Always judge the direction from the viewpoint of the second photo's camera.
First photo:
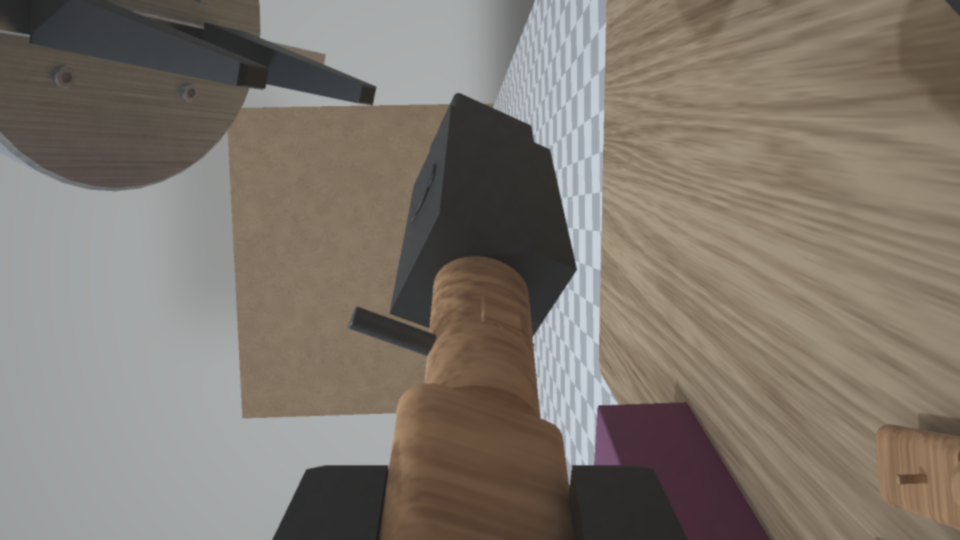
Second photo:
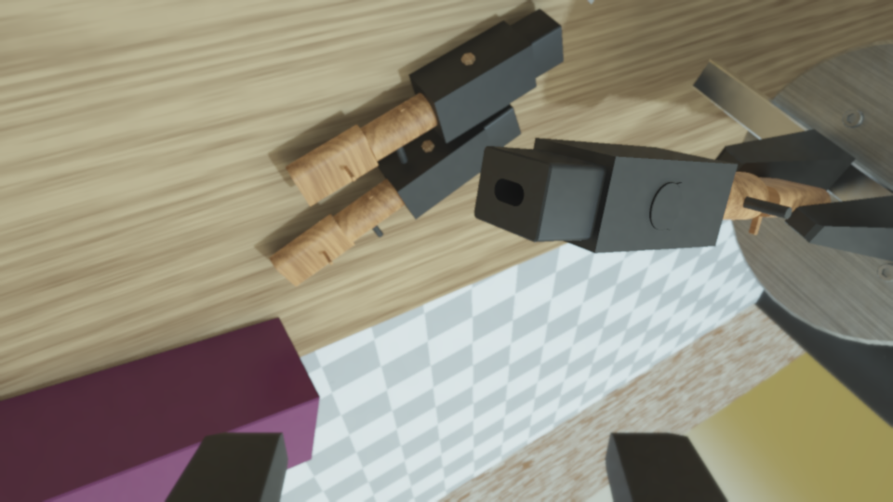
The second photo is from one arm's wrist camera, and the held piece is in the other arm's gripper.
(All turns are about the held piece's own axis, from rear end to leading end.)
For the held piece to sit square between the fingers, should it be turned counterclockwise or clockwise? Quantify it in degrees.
25.2 degrees clockwise
